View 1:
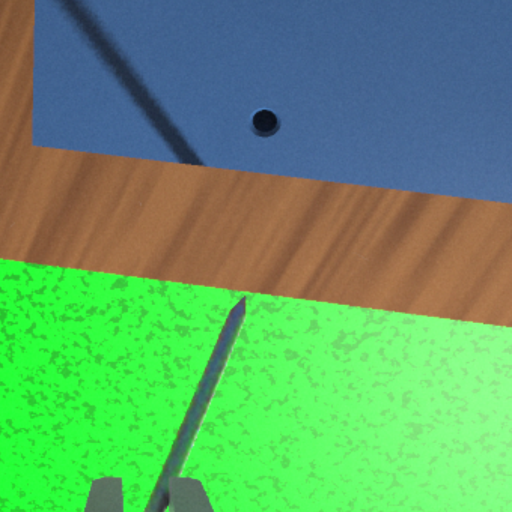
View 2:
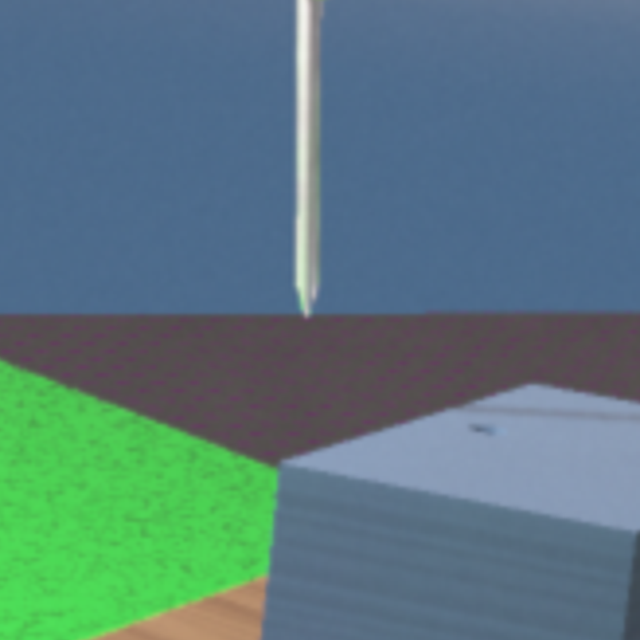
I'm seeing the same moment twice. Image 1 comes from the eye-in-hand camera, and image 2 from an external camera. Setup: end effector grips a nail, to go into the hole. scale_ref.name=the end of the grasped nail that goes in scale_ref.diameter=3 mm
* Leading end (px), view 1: (245, 296)
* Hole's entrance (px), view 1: (264, 122)
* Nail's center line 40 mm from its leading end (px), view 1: (169, 475)
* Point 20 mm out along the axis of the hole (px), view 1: (257, 177)
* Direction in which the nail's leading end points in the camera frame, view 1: [0.37, -0.64, 0.68]
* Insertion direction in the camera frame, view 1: [0.18, -0.52, 0.84]
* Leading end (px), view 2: (307, 317)
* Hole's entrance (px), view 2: (488, 429)
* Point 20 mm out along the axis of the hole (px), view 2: (506, 280)
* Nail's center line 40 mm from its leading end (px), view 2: (309, 19)
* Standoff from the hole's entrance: 10.6 mm
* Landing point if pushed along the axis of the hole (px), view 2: (299, 395)
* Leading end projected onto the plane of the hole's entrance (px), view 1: (249, 264)
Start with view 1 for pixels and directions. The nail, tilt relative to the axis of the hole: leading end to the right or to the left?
Right
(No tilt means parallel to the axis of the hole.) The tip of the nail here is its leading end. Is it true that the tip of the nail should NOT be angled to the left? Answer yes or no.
no
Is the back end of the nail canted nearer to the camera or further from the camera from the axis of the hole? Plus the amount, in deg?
Further, 11 degrees
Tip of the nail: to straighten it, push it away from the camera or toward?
Away
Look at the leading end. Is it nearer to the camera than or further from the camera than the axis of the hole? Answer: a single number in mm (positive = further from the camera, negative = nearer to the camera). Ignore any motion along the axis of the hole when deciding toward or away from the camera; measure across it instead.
27.6
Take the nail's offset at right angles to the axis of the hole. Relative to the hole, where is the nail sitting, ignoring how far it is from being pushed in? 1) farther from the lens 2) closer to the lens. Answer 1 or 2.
1
